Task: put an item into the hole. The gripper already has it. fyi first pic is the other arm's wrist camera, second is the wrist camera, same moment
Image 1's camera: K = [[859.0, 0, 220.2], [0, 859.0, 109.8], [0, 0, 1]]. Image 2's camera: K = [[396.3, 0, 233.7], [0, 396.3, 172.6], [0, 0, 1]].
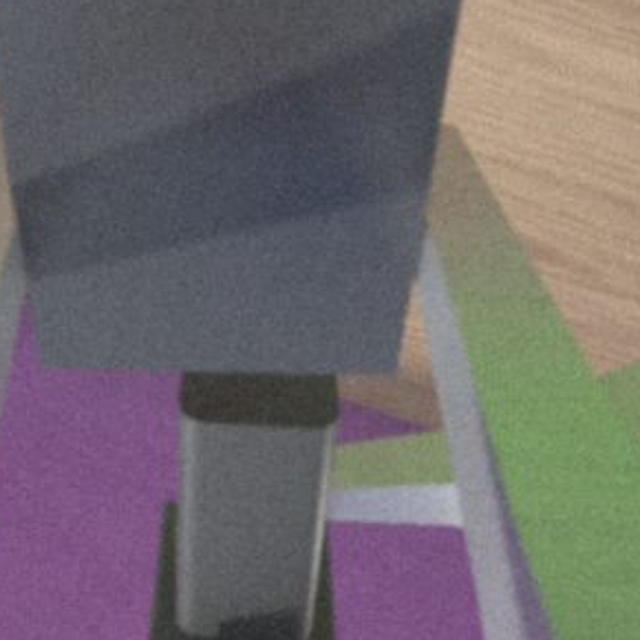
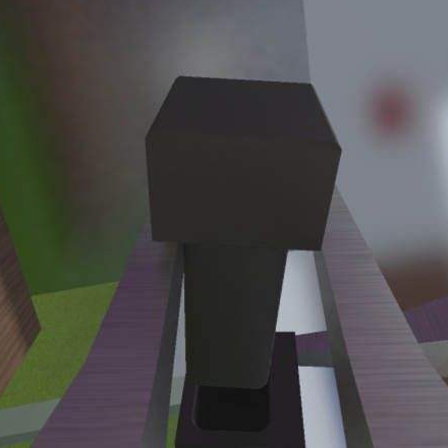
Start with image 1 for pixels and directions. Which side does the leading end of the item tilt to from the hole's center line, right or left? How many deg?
1 deg right
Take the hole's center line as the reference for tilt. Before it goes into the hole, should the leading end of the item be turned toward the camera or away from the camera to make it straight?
toward
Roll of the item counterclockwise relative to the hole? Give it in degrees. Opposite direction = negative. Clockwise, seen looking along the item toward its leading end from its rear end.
1
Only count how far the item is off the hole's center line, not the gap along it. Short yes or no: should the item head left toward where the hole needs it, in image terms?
Yes
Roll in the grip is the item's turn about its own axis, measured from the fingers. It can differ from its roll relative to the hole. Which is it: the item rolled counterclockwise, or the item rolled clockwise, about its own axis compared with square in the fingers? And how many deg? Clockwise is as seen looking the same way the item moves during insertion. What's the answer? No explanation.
1 deg clockwise
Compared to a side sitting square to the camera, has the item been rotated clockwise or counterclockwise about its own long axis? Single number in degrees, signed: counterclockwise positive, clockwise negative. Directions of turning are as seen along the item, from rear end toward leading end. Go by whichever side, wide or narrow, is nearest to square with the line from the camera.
-3
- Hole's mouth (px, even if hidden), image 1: [250, 235]
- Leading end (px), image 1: [259, 364]
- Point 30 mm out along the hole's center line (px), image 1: [246, 377]
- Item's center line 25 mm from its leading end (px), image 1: [251, 472]
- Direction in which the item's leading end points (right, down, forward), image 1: [0.03, -0.88, -0.48]
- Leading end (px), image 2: [228, 349]
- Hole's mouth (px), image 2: [232, 391]
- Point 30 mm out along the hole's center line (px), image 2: [228, 337]
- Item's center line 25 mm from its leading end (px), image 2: [232, 291]
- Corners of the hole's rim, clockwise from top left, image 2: [201, 357], [267, 358], [269, 431], [191, 428]
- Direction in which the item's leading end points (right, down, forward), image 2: [-0.05, 0.86, 0.51]
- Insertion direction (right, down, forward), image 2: [0.04, 0.85, 0.53]
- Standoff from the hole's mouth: 27 mm
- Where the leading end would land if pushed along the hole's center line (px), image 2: [232, 397]
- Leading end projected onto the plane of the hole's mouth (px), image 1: [264, 236]
